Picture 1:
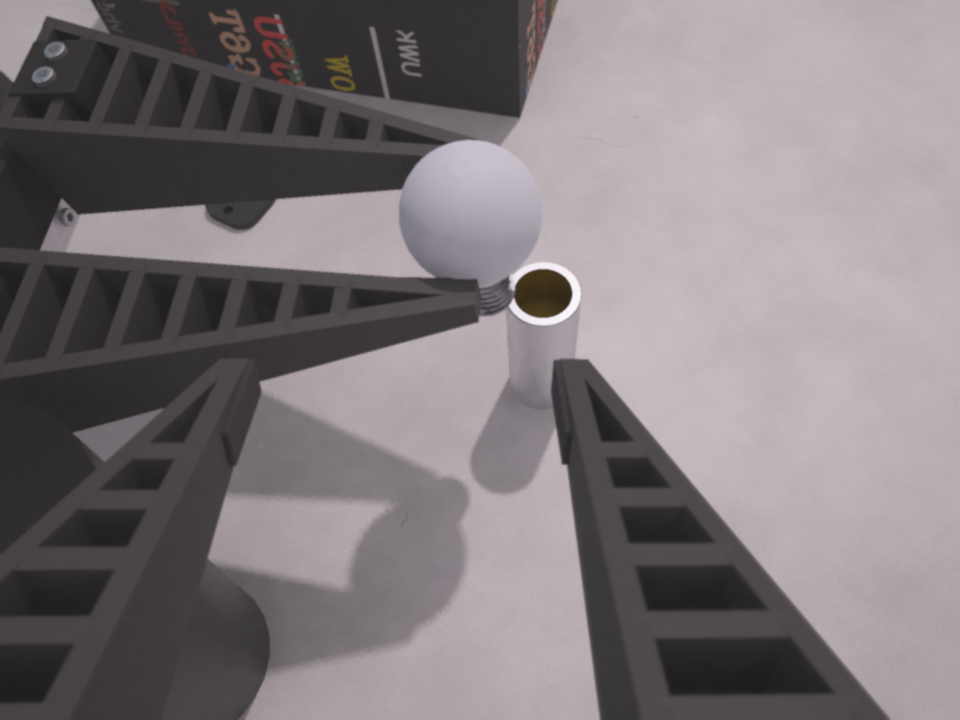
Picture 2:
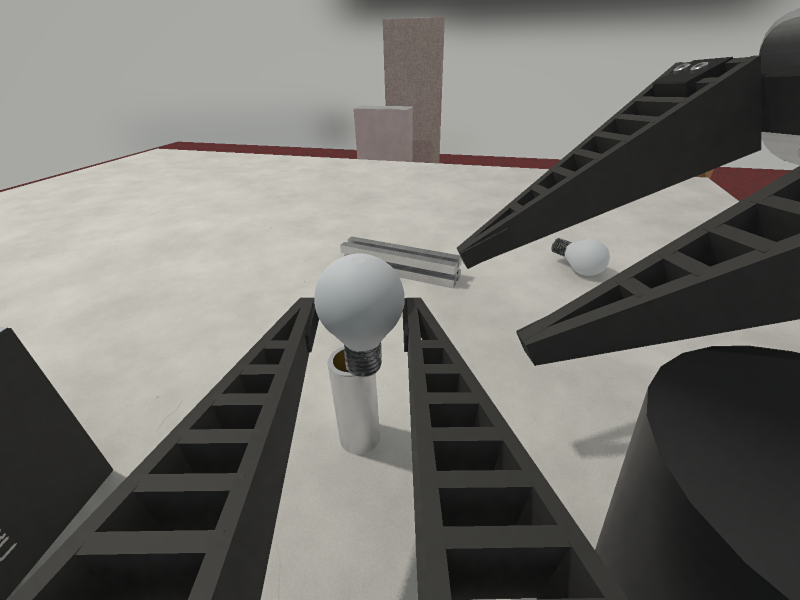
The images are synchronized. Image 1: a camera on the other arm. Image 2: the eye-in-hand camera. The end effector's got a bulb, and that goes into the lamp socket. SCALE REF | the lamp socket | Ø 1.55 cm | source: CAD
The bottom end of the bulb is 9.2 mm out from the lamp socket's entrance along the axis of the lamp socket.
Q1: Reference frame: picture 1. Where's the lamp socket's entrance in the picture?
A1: (543, 293)
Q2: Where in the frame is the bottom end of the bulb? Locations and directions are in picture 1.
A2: (487, 293)
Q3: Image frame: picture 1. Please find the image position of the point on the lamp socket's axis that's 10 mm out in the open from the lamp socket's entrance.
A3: (543, 271)
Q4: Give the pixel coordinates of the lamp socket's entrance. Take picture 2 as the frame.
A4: (351, 359)
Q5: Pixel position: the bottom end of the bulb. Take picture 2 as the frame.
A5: (363, 364)
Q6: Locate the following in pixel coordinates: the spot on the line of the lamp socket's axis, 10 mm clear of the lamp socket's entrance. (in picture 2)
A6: (348, 341)
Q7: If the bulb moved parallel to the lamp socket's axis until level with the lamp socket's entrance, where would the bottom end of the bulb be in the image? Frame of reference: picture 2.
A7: (365, 381)
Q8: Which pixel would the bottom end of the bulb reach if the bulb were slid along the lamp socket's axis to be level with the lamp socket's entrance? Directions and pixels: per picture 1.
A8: (489, 313)
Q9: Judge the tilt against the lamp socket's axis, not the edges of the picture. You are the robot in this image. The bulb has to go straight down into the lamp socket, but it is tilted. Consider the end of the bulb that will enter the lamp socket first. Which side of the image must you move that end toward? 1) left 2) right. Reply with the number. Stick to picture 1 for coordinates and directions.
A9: 1
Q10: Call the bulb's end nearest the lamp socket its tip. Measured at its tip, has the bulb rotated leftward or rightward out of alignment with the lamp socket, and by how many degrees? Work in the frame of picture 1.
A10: Rightward, 3°
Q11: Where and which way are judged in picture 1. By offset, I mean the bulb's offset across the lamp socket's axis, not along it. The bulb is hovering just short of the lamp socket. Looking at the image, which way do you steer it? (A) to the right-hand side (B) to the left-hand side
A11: A
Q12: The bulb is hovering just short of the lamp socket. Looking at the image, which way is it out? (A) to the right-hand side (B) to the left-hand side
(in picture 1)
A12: B
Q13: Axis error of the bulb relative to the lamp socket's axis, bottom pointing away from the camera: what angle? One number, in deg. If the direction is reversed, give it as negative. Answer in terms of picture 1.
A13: 1
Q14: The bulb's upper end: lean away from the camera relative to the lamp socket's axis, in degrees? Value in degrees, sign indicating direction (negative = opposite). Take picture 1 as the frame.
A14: -1
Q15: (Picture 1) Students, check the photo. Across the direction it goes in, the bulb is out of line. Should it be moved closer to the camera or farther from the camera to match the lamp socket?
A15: Farther
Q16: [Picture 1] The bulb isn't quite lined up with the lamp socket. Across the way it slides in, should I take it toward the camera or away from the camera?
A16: away
